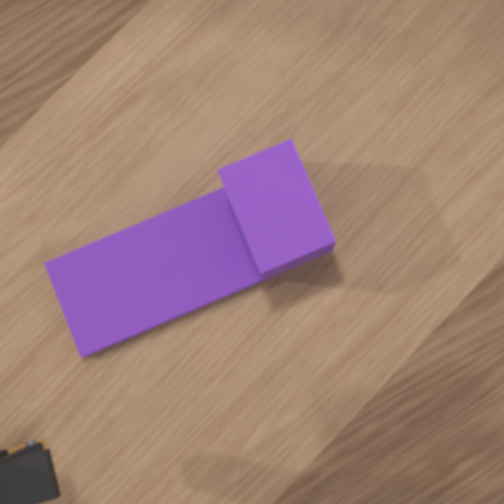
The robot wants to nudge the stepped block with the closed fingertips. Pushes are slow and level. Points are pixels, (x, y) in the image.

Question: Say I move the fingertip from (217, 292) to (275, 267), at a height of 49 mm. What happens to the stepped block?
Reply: It slides, and turns counterclockwise by about 15° (seen from above).
